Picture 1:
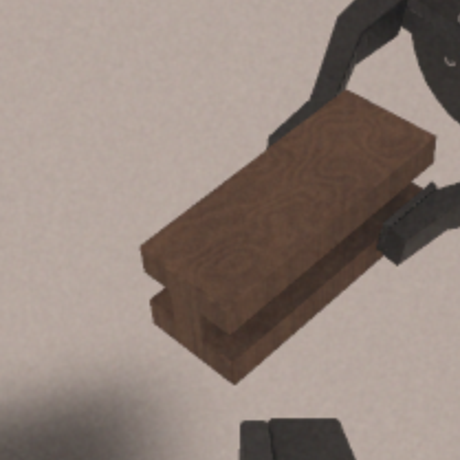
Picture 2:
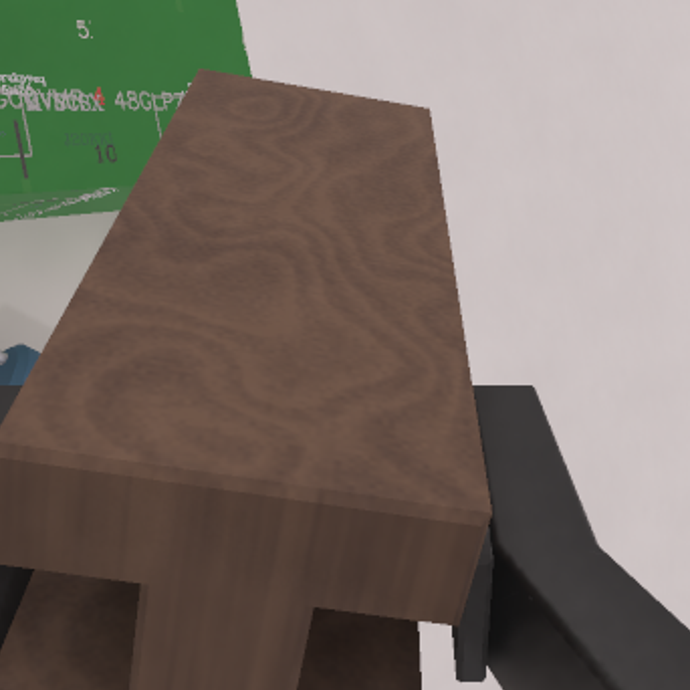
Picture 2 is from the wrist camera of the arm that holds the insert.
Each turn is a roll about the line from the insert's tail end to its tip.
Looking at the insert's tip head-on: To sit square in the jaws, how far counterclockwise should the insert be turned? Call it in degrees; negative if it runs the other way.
-10
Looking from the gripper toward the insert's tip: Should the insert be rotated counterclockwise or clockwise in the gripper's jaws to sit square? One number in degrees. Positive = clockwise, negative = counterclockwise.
-10
